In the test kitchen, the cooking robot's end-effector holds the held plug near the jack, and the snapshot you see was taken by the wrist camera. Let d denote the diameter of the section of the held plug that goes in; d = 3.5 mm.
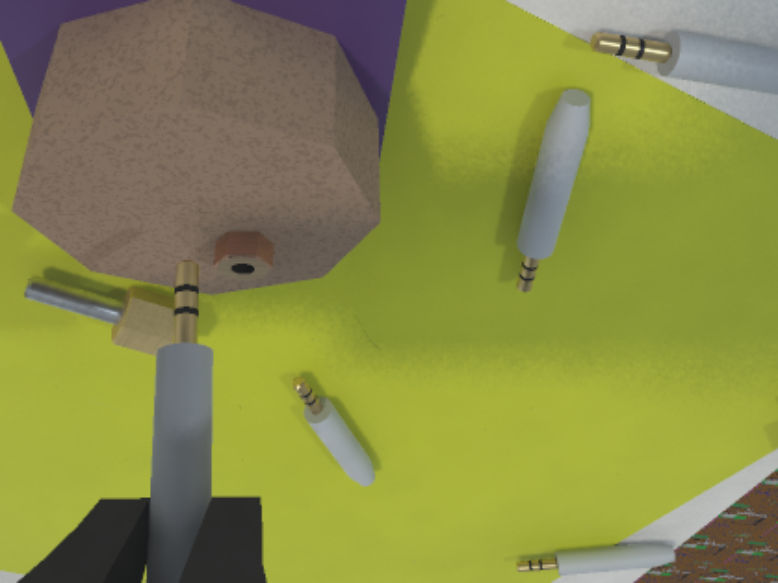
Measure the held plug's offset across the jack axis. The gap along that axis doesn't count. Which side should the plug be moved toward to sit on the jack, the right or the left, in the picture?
right

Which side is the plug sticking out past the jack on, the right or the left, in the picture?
left

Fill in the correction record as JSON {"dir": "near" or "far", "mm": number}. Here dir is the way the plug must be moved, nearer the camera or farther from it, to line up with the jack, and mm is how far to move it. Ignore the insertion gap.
{"dir": "far", "mm": 13.5}

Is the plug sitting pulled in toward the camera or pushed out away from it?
Pulled in toward the camera, 13.5 mm.

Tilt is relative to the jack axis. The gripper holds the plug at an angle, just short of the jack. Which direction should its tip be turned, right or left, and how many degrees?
Right, 4 degrees

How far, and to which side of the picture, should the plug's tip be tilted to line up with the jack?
4° to the right

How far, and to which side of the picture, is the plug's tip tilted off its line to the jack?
4° to the left

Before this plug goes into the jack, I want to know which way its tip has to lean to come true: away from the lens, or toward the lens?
Away from the lens

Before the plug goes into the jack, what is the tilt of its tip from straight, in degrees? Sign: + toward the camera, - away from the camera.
+2°
